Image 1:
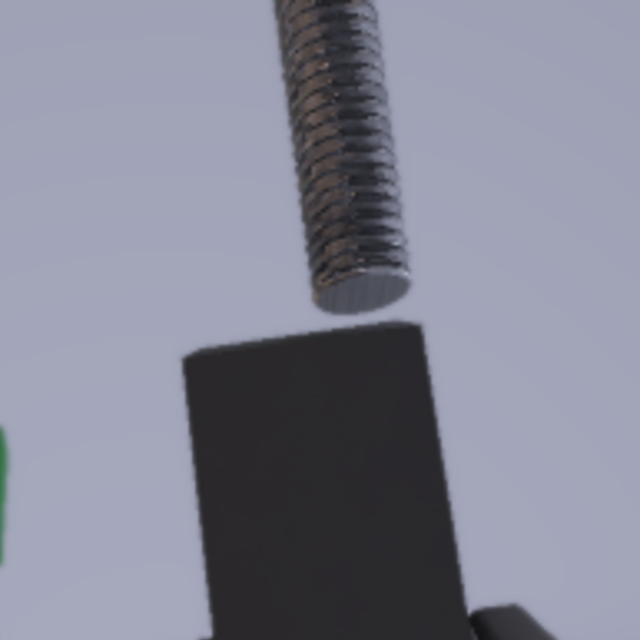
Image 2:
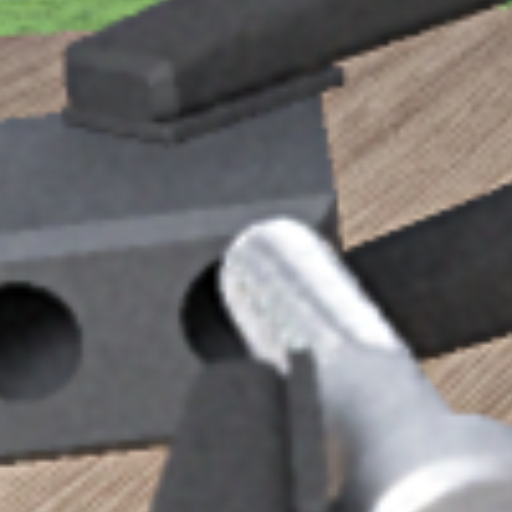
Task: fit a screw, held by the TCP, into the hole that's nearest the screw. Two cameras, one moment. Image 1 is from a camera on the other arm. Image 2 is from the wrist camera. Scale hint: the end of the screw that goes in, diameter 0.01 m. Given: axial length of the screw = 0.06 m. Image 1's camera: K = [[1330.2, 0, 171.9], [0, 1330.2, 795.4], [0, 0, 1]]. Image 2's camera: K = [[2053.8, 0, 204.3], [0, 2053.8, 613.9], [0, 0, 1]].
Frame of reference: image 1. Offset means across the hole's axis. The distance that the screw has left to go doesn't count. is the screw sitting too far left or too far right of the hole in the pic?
too far right
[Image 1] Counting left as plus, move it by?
5.7 mm
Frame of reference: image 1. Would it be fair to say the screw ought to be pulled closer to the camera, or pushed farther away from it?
pushed
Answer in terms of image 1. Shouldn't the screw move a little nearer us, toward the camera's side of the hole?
No
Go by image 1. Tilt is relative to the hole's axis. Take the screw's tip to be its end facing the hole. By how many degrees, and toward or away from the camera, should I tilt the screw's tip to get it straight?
10 degrees, toward the camera.
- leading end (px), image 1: (362, 295)
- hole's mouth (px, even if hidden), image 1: (313, 373)
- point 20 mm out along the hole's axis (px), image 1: (290, 197)
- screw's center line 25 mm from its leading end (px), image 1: (329, 46)
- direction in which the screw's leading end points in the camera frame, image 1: [0.12, 0.99, -0.05]
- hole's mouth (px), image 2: (244, 316)
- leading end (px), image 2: (276, 275)
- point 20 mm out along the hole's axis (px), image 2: (246, 402)
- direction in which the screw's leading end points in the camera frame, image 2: [-0.17, -0.45, 0.88]
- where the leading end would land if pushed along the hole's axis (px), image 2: (275, 254)
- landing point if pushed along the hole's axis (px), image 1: (370, 346)
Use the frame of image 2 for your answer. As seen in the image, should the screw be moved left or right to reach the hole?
Left
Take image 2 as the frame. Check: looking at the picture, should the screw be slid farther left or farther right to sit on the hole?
Farther left
